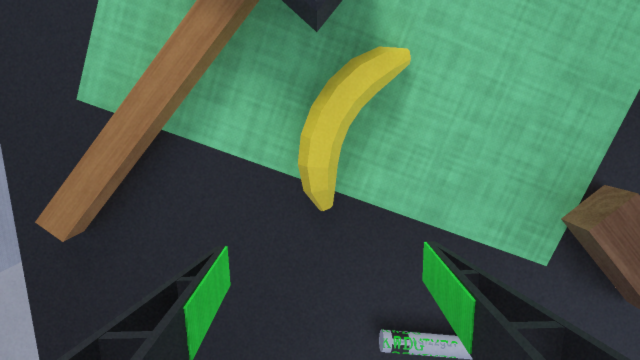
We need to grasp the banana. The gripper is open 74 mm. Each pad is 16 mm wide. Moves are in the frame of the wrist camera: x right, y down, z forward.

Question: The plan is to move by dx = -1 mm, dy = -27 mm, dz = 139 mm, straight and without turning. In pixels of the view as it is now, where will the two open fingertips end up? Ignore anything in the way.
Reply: [274, 186] and [368, 184]

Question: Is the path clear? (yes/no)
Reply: no

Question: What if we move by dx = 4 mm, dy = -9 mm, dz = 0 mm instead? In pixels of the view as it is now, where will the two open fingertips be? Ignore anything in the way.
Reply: [239, 242] and [433, 238]

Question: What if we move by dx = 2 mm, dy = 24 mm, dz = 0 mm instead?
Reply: [234, 329] and [428, 324]

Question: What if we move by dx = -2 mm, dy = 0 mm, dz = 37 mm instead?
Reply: [244, 246] and [395, 243]
